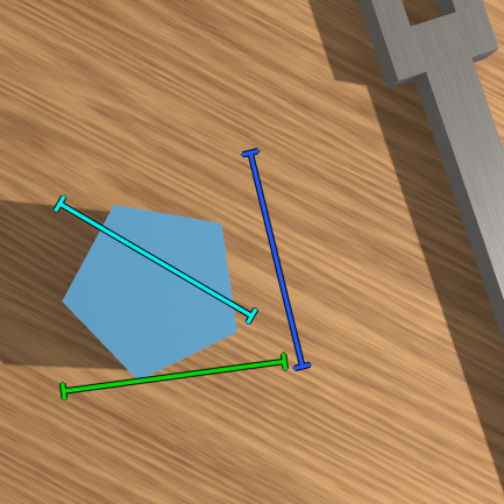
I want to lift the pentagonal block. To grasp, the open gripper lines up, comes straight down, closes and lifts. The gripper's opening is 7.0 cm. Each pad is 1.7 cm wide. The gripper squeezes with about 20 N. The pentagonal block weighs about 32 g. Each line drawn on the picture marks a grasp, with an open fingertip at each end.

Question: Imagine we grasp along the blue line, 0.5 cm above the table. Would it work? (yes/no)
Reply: no
